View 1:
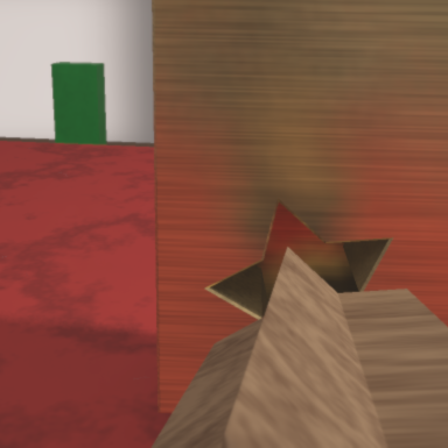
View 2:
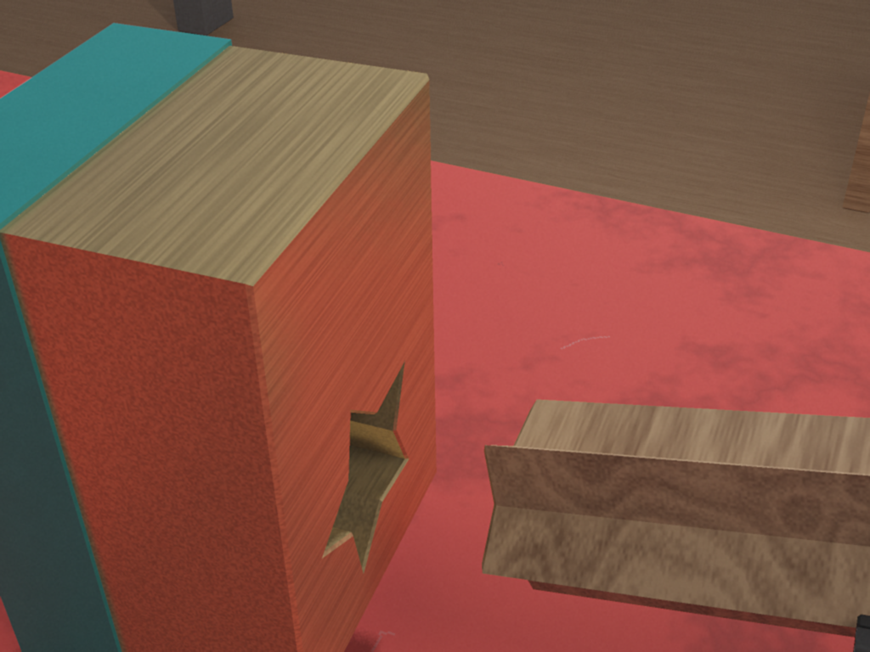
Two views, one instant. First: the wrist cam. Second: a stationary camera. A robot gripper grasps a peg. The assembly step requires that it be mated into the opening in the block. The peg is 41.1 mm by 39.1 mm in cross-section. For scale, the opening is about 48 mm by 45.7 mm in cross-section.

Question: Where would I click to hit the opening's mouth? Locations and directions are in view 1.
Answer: (305, 291)

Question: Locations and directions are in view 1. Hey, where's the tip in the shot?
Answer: (318, 346)

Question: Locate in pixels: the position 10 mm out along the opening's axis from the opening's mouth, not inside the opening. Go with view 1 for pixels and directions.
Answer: (308, 309)

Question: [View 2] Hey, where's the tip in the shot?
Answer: (516, 497)

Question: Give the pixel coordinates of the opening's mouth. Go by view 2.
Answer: (372, 471)

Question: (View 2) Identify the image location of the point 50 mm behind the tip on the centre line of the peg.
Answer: (755, 522)

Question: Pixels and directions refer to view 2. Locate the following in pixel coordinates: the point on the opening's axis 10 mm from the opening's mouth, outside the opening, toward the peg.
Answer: (414, 482)

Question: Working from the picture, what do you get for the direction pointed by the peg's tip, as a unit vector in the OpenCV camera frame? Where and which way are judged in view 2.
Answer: [-0.86, -0.02, 0.50]

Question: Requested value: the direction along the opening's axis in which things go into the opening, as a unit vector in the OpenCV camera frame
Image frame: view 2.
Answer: [-0.94, -0.20, 0.29]

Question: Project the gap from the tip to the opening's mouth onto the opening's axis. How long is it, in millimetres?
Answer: 33.2 mm

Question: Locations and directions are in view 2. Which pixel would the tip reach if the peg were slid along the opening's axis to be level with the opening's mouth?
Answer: (371, 461)

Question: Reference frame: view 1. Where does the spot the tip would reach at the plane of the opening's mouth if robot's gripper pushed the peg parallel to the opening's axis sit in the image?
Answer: (306, 280)

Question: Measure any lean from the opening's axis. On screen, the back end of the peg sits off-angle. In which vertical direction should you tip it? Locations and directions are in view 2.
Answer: Down

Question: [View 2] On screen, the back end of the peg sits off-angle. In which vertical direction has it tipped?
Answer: Up

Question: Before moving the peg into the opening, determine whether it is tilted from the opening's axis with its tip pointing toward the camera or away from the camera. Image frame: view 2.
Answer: away

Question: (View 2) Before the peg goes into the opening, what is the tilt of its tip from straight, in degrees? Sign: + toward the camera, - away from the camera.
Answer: -15°

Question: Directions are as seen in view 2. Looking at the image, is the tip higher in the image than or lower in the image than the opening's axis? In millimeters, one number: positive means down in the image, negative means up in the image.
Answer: -2.3

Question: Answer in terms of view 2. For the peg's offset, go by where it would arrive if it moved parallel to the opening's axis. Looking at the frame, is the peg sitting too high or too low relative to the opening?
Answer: Too high

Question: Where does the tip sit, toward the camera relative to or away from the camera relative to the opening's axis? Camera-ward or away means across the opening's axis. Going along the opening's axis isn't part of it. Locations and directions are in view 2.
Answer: toward

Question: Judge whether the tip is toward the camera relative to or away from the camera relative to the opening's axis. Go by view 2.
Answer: toward

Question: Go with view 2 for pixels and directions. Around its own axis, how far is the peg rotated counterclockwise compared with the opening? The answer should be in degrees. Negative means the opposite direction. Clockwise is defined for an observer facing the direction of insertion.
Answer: 1

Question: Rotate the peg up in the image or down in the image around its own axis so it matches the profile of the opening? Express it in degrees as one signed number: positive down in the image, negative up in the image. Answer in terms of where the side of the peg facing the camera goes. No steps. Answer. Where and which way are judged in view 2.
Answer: -1
